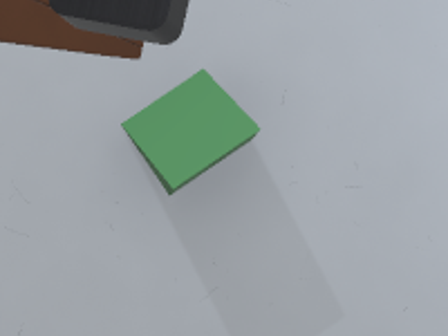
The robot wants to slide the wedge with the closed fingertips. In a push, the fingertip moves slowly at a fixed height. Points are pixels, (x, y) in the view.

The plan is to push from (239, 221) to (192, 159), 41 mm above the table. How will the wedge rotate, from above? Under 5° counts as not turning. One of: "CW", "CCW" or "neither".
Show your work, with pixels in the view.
In the view, it goes mostly up.
The center of mass is at (195, 139). Projected to the push's height, it's at (197, 133).
The push's line passes left of the center of mass.
Pushing up, left of the center of mass, turns it clockwise.
Answer: CW
